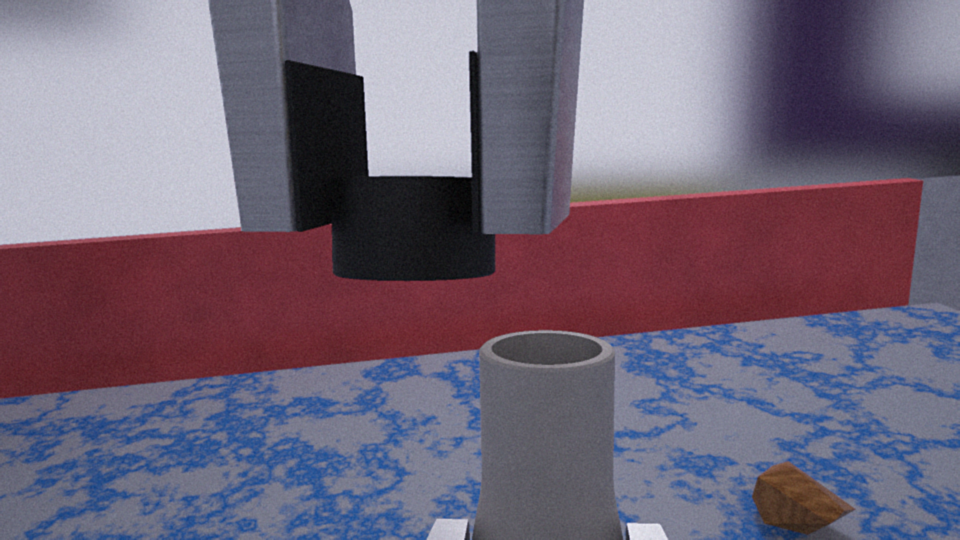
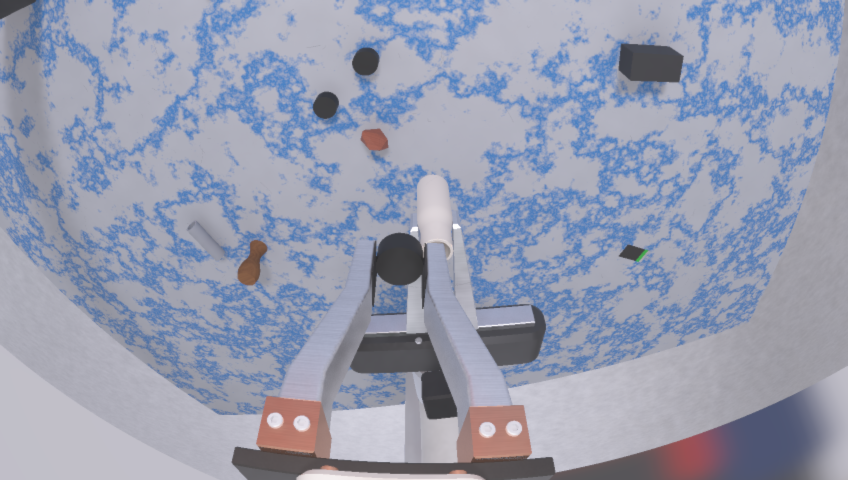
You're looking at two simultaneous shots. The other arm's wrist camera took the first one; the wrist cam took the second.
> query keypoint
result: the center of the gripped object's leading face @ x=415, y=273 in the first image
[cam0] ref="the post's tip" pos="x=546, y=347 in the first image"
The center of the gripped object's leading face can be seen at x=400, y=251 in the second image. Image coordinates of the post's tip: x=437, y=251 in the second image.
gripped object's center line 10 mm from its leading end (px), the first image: x=414, y=196
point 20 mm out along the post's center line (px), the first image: x=546, y=178
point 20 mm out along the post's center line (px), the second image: x=439, y=280
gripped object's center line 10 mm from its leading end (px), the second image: x=399, y=264
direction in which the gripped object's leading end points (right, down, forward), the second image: [-0.02, -0.55, 0.84]
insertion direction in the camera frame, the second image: [-0.02, -0.62, 0.78]
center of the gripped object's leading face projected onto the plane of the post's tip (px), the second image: x=400, y=241
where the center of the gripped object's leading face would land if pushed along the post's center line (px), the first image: x=417, y=329
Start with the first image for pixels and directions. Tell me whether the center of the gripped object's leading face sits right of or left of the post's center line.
left
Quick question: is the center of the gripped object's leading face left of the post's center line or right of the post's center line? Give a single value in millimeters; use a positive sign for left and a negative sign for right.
16.2
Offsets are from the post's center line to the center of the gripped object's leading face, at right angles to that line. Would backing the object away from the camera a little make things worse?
Yes
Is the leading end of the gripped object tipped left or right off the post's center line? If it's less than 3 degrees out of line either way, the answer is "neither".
neither
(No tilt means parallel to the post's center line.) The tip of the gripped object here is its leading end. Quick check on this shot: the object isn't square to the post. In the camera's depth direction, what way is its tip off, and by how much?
Toward the camera, 5°
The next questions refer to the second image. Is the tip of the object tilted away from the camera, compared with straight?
Yes
